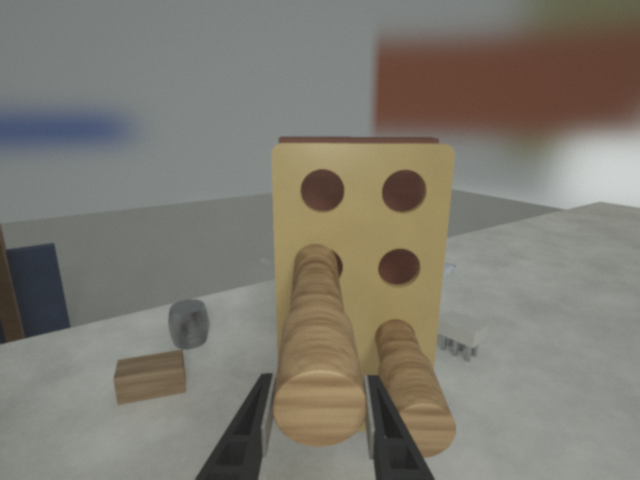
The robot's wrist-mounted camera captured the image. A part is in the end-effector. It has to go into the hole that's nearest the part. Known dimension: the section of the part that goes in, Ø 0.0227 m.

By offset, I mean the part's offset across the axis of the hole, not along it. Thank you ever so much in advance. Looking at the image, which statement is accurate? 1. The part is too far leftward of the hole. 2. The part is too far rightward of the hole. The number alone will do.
1

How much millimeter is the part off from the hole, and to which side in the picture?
3.8 mm to the left

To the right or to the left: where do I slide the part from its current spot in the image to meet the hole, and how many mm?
To the right, 3.8 mm

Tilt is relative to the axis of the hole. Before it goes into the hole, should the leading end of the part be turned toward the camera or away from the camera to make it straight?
away

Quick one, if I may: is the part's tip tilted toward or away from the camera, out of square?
Toward

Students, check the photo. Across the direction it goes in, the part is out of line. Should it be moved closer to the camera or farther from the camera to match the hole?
Farther

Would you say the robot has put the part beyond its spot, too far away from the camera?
No

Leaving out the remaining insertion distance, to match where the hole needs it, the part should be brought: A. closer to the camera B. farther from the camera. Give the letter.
B

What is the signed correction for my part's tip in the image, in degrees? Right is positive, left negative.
3°

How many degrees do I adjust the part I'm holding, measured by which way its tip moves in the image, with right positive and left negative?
3°
